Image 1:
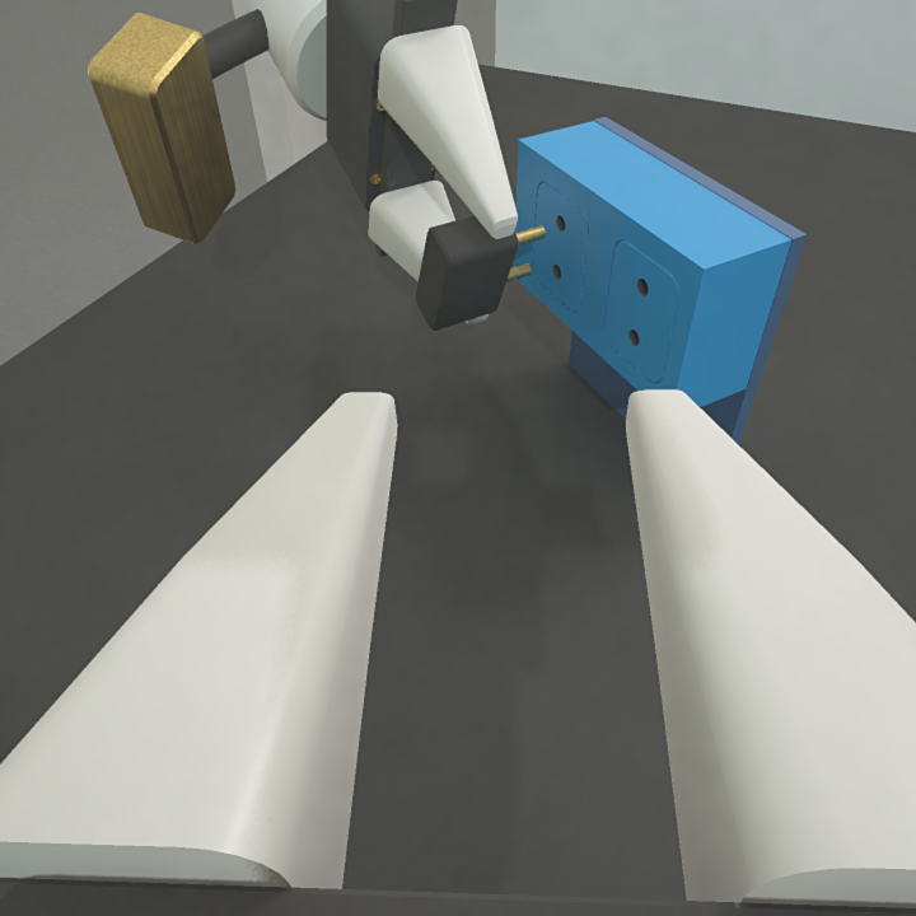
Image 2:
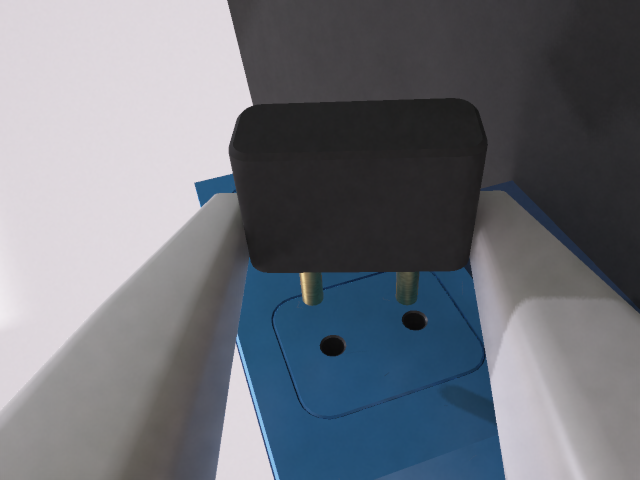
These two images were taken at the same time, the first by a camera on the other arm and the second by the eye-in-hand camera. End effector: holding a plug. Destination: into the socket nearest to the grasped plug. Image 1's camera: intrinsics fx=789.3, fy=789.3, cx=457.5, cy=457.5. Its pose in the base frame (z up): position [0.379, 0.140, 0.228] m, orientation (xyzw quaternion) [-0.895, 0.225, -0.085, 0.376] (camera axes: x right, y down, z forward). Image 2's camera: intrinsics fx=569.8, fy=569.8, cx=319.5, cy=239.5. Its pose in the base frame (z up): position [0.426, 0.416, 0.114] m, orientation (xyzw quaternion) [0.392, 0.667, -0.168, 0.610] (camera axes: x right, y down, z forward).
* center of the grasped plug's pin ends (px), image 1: [536, 250]
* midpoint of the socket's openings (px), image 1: [558, 248]
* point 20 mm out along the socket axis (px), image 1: [509, 263]
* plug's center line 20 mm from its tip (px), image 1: [485, 266]
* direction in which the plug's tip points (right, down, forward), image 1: [0.88, -0.34, 0.33]
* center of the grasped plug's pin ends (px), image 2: [359, 299]
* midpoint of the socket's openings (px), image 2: [374, 332]
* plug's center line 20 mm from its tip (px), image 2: [357, 225]
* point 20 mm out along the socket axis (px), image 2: [375, 268]
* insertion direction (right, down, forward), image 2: [0.05, 0.73, 0.68]
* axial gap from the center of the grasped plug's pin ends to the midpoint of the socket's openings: 10 mm
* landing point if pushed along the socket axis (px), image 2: [359, 330]
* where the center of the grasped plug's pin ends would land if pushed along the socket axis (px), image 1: [561, 243]
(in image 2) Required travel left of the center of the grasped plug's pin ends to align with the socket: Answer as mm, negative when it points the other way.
-3
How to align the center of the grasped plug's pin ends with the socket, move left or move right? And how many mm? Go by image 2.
3 mm right
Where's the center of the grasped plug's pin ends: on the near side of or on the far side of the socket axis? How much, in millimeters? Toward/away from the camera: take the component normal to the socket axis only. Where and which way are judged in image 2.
0 mm
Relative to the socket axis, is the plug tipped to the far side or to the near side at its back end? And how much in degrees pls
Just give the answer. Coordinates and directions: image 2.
0 degrees
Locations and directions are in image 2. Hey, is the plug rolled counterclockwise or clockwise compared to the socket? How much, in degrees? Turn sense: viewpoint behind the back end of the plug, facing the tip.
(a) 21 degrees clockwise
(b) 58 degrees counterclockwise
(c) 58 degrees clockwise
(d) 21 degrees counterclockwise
a
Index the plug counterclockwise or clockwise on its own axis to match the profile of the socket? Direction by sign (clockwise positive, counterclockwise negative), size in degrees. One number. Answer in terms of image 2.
-21
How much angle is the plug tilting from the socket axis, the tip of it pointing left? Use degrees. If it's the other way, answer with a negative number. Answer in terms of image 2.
-1
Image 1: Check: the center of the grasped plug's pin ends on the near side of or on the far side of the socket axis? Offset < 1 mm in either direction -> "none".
near side
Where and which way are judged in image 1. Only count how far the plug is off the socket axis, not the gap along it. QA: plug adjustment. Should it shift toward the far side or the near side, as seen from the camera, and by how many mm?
Far side, 3 mm
